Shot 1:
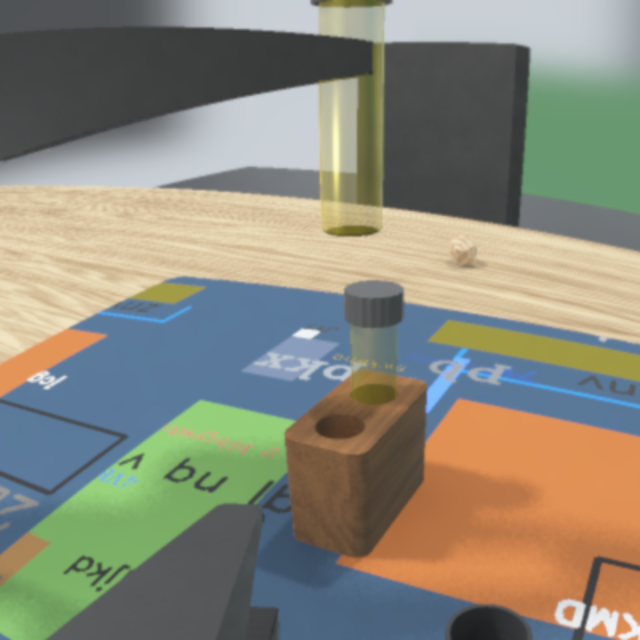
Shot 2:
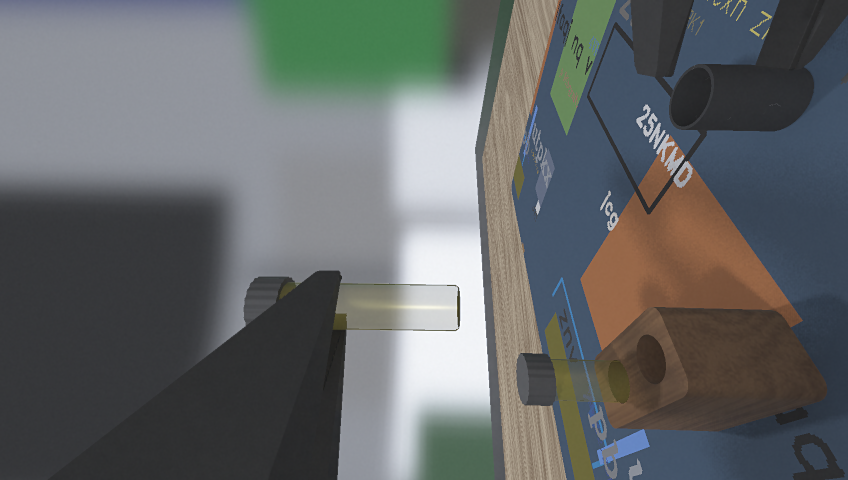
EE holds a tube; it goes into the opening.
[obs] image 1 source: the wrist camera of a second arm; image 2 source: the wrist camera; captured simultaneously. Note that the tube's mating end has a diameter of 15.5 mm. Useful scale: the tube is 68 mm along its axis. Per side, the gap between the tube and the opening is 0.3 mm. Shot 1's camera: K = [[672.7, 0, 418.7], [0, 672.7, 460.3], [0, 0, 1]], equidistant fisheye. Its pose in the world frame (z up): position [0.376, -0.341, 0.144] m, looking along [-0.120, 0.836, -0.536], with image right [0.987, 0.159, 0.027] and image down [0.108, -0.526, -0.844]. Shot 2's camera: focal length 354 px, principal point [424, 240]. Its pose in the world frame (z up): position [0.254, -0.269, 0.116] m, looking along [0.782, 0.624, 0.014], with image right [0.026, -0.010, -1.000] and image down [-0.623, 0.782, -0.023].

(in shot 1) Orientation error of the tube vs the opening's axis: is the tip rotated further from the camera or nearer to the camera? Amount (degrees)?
Nearer, 1°

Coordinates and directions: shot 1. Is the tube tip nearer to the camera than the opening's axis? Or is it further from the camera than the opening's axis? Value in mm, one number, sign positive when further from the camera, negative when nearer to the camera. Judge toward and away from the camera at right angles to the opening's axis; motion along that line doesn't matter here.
-16

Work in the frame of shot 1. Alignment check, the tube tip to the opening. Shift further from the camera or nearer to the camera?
Further
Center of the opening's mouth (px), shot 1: [340, 426]
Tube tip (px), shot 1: [352, 230]
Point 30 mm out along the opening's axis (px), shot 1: [337, 337]
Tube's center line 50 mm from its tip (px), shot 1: [351, 35]
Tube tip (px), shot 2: [458, 307]
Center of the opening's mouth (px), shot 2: [650, 358]
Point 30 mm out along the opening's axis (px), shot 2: [561, 356]
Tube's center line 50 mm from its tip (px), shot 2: [311, 305]
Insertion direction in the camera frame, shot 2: [1.00, 0.02, -0.01]
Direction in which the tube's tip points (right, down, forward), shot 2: [1.00, 0.01, -0.01]
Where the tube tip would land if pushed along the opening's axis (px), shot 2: [655, 312]
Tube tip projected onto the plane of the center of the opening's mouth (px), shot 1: [355, 451]

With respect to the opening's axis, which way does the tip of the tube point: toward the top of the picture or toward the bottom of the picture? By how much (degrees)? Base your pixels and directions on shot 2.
Up, 1°

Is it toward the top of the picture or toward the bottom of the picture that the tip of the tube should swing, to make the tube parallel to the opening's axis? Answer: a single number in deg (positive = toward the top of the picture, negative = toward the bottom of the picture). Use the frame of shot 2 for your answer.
-1
